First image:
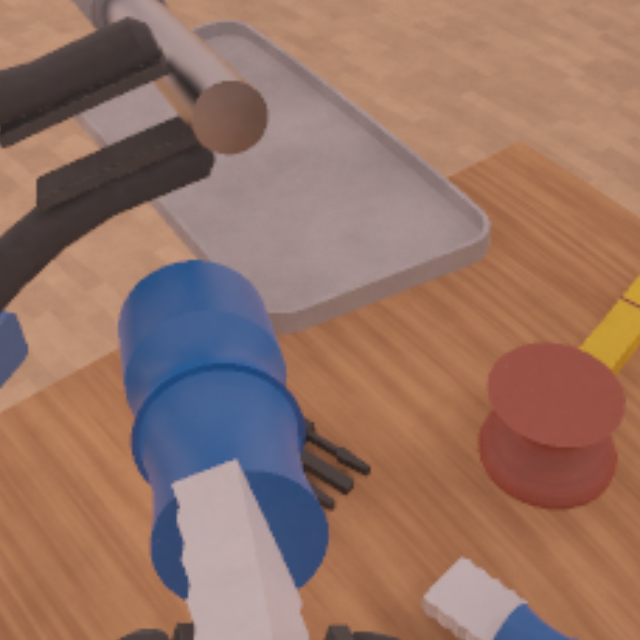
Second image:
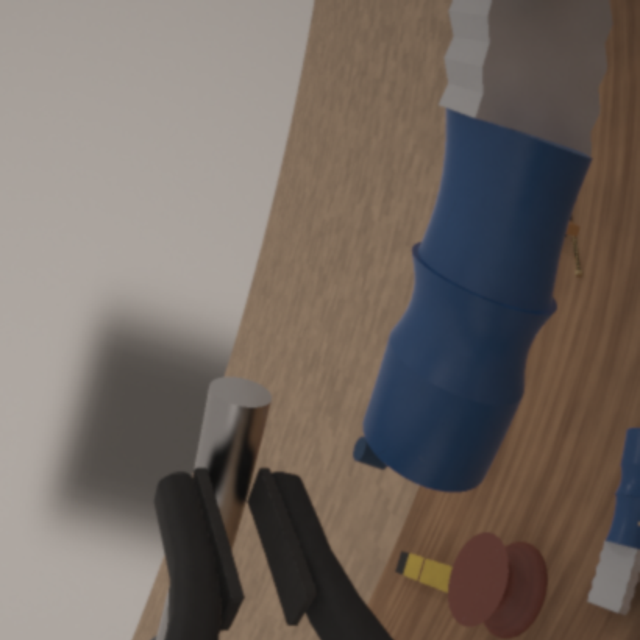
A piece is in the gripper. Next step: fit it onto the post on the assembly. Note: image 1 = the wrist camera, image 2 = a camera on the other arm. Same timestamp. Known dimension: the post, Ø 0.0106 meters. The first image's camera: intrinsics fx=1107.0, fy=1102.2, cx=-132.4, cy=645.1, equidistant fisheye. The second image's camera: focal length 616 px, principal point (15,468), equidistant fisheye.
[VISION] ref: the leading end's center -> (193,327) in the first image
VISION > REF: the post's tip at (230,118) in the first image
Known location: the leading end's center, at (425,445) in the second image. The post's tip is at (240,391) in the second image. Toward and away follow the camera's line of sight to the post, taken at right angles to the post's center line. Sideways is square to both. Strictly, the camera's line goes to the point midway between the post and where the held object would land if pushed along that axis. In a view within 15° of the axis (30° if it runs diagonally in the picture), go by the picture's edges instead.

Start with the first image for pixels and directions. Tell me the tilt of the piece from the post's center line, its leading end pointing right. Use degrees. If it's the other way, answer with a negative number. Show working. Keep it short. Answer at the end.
Leading end at (193,327)
50 mm back along its center line: (241,549)
If it were straight, that would be at (292,548)
The difference has a component of 44.5 px left
At about 8.99 px/mm, that's 44.5 / 8.99 = 4.9 mm
Its tail end leans asin(4.9 / 50) = 6° that way, so its leading end points right
Answer: 6
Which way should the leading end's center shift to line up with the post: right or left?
Right
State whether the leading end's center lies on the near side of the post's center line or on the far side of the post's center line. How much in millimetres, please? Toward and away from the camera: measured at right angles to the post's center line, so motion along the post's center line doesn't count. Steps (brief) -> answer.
The first image: leading end at (193,327), post at (230,118)
The second image: leading end at (425,445), post at (240,391)
Let g be the gap along the axis, d the offset away from the first image's camera, and s the offset to the right in the first image
s ≈ -20.5 mm
In the first image it looks 19.3 mm out along the axis: 0.4 g + 0.9 d + 0.15 s = 19.3
In the second image it looks -1.4 mm out along the axis: 0.9 g + 0.21 d + 0.37 s = -1.4
Solving: g = 1.2 mm, d = 24.3 mm
Answer: Far side, 24.3 mm
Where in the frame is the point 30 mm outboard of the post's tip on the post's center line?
(303,201)
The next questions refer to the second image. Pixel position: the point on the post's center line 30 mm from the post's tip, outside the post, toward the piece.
(270,211)
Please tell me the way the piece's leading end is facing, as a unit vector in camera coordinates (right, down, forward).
[0.05, 0.76, 0.65]
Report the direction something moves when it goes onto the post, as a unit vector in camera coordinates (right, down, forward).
[0.00, 0.82, 0.57]
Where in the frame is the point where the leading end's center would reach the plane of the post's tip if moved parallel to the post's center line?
(422,453)
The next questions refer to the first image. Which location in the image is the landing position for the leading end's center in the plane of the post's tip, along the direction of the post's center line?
(191,322)
